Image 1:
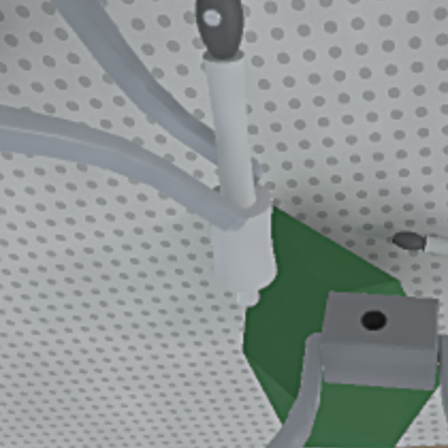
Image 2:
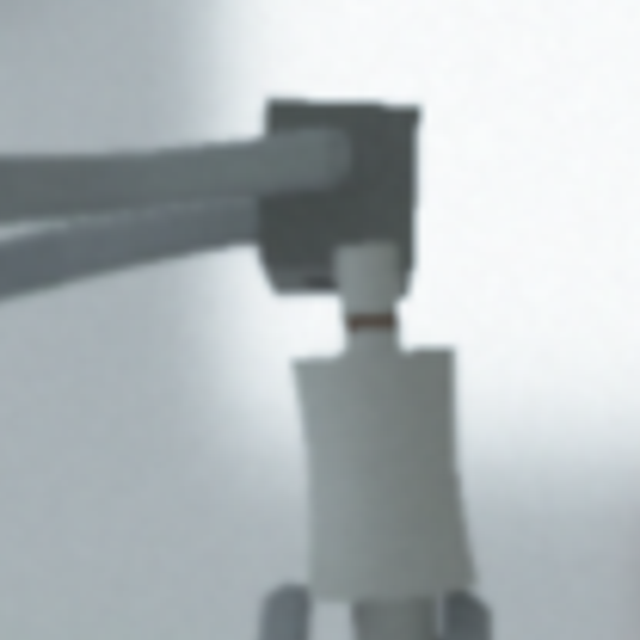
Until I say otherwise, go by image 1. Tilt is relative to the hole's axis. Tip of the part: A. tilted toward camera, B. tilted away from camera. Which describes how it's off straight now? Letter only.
A

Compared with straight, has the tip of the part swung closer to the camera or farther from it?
closer

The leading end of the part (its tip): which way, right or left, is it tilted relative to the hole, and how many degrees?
Left, 4°

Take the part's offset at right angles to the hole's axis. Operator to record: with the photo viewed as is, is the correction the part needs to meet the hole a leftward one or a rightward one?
Rightward

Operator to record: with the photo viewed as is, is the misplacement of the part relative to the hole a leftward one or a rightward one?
Leftward

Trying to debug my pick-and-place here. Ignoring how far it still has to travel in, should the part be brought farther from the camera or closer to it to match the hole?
Closer

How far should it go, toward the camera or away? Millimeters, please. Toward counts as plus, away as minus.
+10.8 mm

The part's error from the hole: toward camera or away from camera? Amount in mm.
Away from camera, 10.8 mm.
